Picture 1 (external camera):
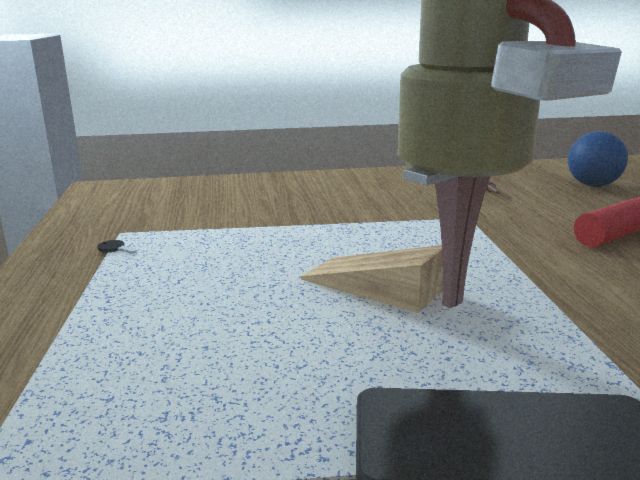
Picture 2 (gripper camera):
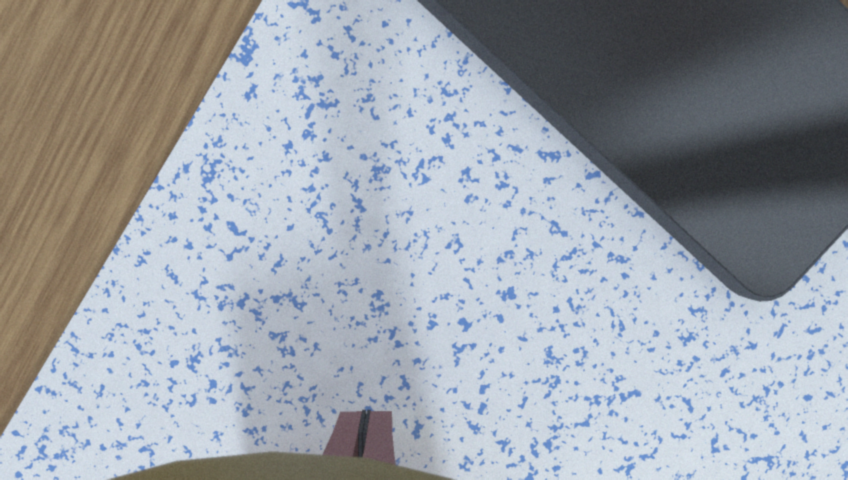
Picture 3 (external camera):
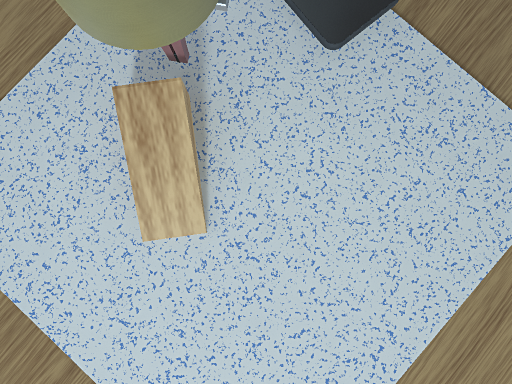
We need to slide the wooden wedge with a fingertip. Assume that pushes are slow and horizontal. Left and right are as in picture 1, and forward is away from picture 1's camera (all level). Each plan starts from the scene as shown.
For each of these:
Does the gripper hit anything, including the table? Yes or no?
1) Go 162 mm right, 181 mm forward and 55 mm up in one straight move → No
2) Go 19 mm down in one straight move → Yes
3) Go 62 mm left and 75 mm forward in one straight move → Yes
